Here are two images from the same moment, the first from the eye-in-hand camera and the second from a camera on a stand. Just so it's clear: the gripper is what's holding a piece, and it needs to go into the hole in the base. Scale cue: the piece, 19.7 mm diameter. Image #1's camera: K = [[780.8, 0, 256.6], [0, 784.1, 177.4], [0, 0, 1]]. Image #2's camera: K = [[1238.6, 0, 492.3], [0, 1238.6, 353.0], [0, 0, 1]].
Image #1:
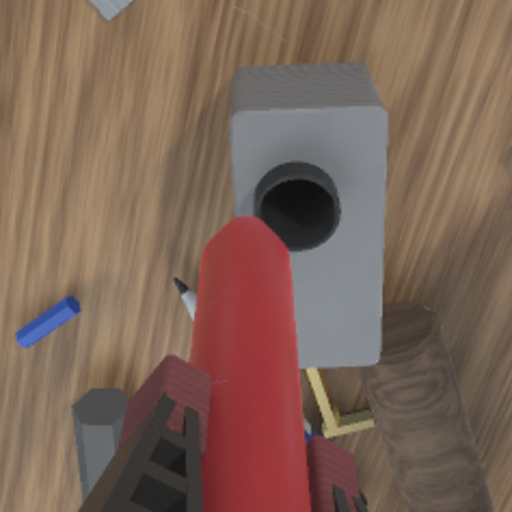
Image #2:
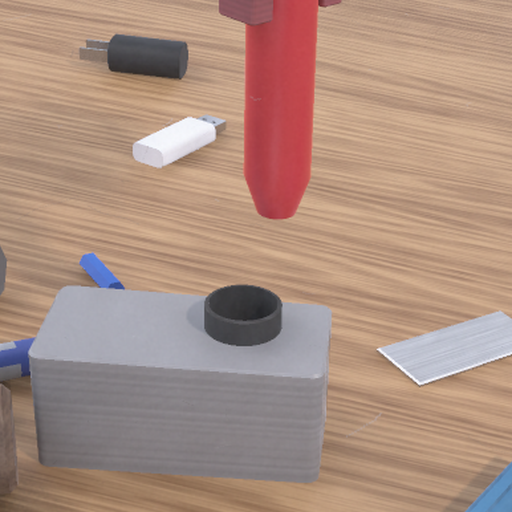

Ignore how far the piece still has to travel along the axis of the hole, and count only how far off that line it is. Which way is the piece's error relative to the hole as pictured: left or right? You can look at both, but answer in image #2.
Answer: Right
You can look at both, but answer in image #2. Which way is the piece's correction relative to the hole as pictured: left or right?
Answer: Left
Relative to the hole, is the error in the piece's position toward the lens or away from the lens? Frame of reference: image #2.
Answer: Away from the lens
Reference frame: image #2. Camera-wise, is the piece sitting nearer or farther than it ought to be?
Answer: farther
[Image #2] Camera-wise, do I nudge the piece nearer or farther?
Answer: nearer
